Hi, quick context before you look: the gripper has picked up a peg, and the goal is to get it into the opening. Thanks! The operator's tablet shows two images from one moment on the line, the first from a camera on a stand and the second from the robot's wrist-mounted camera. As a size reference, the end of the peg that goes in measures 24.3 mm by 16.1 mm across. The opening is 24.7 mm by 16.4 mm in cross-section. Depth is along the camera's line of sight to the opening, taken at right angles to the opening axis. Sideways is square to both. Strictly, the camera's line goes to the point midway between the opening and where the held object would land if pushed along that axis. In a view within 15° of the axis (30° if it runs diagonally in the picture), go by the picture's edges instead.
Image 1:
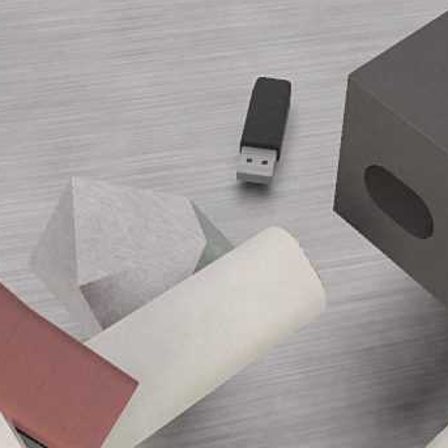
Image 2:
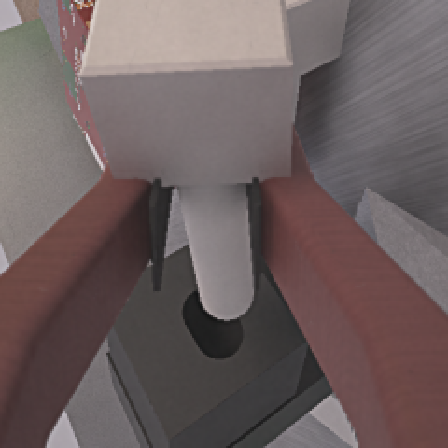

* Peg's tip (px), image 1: [297, 268]
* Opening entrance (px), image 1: [398, 201]
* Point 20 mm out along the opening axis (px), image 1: [342, 243]
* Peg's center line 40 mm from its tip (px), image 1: [167, 355]
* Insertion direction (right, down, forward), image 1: [0.70, -0.48, 0.52]
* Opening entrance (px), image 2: [212, 322]
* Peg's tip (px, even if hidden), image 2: [226, 279]
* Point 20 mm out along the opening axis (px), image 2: [213, 293]
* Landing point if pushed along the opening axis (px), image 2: [223, 326]
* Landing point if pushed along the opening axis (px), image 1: [388, 200]

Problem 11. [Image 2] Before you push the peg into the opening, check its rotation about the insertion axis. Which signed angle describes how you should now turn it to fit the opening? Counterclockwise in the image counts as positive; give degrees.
+32.6°

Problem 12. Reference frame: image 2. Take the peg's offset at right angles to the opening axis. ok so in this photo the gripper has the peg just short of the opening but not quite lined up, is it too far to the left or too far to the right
too far to the right

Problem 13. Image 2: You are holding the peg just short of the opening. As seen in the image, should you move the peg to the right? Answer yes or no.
No

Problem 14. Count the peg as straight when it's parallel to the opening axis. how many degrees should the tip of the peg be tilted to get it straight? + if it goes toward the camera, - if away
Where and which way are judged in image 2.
+3.4°

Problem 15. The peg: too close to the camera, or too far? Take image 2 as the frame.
Too close

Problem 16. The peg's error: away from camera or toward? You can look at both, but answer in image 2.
Toward the camera.
